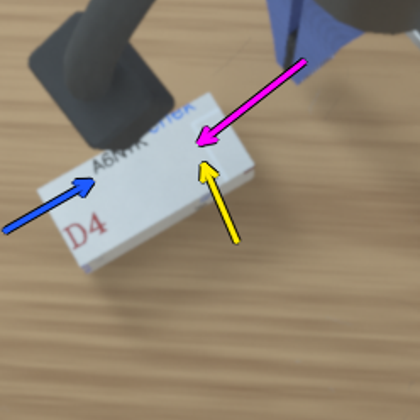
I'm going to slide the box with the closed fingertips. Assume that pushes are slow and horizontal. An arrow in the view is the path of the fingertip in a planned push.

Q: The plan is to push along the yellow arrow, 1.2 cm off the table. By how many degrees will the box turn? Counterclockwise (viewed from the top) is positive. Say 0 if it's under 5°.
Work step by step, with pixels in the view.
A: The push goes from [236, 241] to [203, 165].
In the view, it goes mostly up.
The center of mass is at [148, 183].
The push's line passes right of the center of mass.
Pushing up, right of the center of mass, turns it counterclockwise.
Answer: 25
